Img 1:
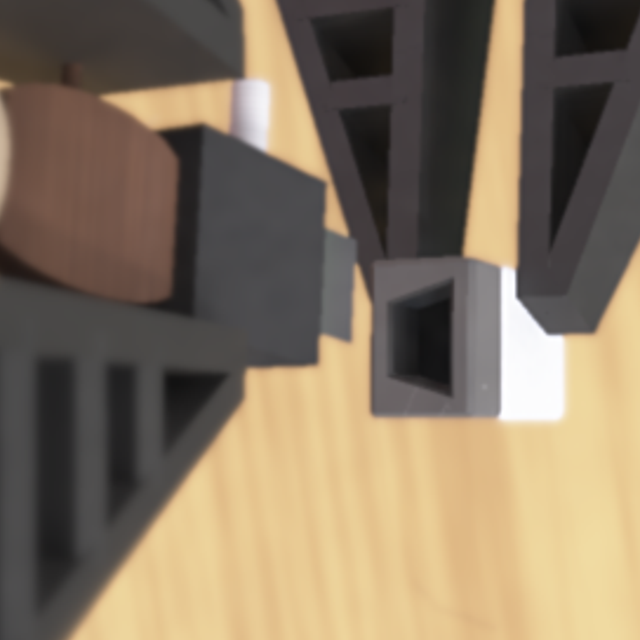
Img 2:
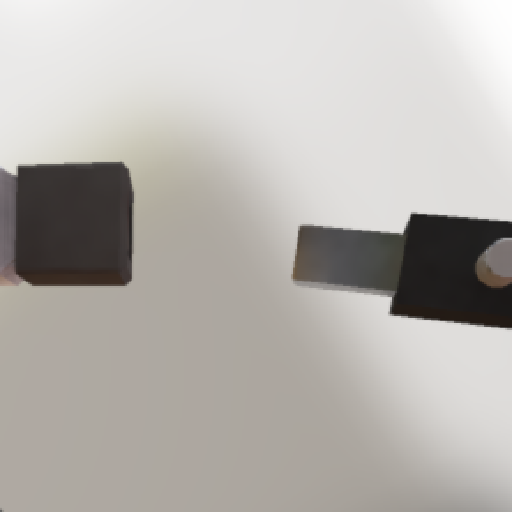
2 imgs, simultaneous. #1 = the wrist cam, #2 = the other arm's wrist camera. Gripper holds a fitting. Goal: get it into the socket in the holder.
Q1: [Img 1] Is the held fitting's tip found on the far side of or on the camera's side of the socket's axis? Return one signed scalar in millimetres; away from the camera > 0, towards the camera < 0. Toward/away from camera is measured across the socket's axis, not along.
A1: 3

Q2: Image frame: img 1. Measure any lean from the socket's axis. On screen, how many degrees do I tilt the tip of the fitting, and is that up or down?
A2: 5.0°, up

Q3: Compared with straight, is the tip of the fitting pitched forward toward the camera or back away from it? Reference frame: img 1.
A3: The tip is pitched forward toward the camera.

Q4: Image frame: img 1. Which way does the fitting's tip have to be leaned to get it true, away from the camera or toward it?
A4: Away
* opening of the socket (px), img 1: (420, 338)
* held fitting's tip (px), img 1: (331, 294)
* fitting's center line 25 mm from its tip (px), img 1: (62, 195)
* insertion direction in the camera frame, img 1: [0.51, -0.01, 0.86]
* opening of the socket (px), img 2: (130, 227)
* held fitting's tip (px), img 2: (296, 256)
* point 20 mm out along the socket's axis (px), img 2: (490, 221)
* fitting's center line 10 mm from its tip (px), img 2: (490, 276)
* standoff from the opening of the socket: 9 mm
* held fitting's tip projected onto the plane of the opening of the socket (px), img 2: (128, 258)
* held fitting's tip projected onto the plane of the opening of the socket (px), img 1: (385, 304)

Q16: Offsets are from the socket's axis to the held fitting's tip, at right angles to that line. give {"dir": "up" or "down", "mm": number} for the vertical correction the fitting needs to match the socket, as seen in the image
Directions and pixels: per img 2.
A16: {"dir": "up", "mm": 2}

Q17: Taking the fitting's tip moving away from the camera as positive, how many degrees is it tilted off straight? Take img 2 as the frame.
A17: 7.4°
